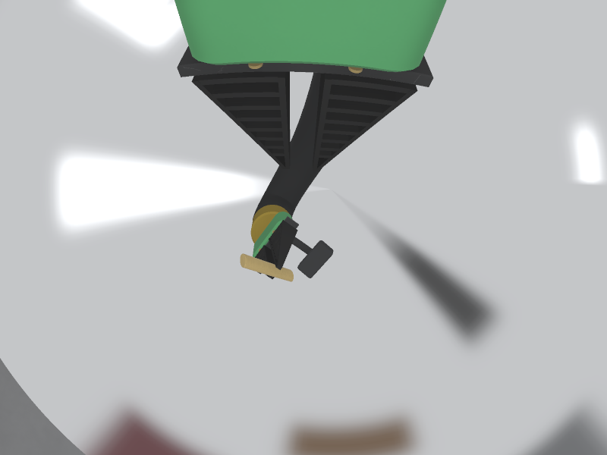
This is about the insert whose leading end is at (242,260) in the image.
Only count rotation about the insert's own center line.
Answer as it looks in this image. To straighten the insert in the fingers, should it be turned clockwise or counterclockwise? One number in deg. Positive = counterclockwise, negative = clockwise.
19
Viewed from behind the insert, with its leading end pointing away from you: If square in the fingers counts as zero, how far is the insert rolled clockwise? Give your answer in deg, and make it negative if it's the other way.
-19
